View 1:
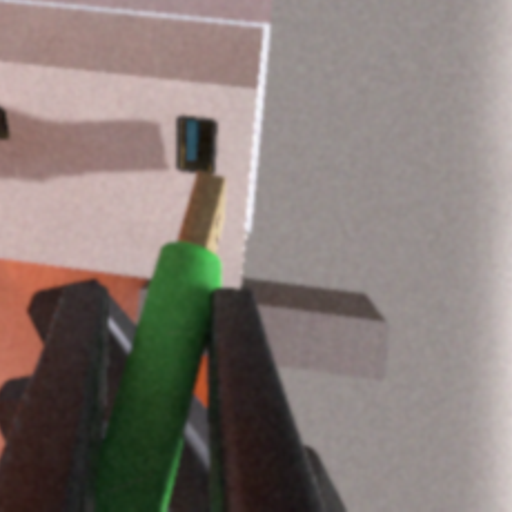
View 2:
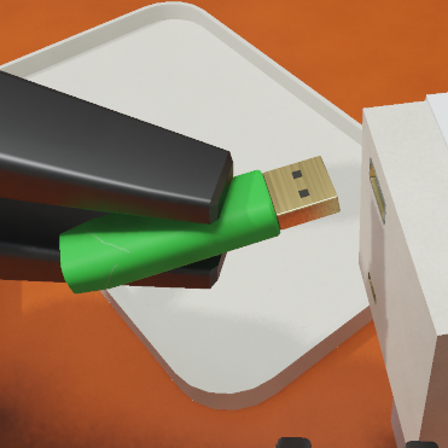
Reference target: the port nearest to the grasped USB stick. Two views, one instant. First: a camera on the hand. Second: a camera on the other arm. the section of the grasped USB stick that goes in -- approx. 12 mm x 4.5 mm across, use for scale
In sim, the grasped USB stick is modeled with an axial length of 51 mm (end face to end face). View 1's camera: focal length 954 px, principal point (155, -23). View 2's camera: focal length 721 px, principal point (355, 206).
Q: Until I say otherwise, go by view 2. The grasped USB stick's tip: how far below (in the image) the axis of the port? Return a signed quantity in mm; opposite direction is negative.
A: -3

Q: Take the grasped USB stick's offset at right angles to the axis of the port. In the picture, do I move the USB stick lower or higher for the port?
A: Move it lower in the picture.

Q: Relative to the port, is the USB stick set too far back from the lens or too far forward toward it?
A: Too far forward toward the lens, 2 mm.

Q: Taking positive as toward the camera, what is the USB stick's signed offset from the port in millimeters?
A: +2 mm

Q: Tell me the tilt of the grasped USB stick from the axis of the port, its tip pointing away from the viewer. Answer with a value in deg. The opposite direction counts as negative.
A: -1
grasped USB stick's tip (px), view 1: (211, 194)
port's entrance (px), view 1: (196, 145)
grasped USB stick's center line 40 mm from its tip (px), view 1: (135, 469)
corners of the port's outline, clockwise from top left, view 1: (180, 117), (213, 121), (211, 172), (179, 168)
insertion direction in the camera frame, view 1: [0.15, -0.65, 0.75]
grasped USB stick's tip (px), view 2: (330, 183)
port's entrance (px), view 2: (377, 190)
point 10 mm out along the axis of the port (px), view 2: (327, 197)
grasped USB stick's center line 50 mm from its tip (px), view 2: (72, 262)
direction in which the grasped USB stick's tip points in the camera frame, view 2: [0.95, -0.30, 0.12]
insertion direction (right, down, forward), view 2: [0.98, -0.14, 0.15]
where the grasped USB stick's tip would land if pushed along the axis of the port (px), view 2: (377, 176)
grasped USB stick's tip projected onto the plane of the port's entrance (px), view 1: (217, 146)
